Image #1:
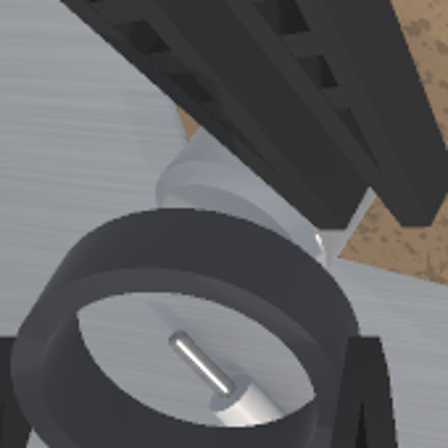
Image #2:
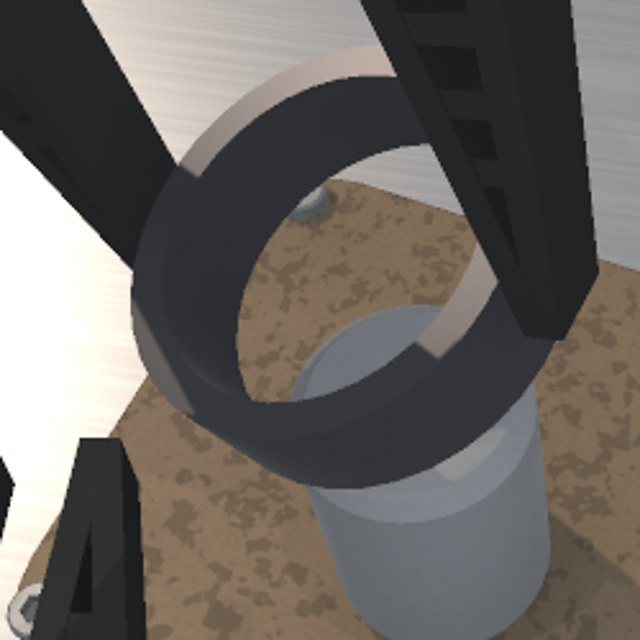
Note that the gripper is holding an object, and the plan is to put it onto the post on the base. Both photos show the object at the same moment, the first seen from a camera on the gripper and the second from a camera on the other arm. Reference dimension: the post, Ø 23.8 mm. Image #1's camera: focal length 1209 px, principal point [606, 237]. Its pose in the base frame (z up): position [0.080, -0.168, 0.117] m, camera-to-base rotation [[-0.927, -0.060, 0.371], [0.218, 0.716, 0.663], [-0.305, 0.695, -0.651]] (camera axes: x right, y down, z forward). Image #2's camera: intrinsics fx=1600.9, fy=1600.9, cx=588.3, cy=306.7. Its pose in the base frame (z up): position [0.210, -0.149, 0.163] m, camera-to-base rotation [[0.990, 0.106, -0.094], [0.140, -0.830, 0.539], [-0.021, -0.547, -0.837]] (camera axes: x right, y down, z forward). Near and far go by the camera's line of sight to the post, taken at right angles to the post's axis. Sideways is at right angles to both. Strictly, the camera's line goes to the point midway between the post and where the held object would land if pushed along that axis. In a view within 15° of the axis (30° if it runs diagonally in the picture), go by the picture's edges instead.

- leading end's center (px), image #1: [208, 334]
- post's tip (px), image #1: [232, 242]
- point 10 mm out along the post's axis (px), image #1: [190, 300]
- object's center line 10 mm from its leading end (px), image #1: [184, 389]
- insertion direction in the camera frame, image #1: [0.31, -0.70, 0.65]
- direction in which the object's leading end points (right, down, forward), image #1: [0.00, -0.57, 0.82]
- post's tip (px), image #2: [409, 398]
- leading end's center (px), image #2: [385, 293]
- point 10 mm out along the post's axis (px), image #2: [396, 342]
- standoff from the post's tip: 11.7 mm
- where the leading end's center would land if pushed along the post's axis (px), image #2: [401, 361]
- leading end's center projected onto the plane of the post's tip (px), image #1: [255, 265]
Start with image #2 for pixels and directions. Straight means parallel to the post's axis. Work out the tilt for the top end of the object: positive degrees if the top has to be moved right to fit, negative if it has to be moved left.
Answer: +21°
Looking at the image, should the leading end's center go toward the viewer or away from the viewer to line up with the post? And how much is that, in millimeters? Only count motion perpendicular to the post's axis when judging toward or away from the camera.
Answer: toward, 4.2 mm
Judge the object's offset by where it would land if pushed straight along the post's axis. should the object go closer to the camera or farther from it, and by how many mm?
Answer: closer to the camera, 4.2 mm
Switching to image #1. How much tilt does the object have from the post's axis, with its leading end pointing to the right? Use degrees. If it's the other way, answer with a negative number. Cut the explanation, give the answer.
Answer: -8
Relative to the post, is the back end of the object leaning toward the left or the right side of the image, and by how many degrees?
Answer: Toward the right side, 8 degrees
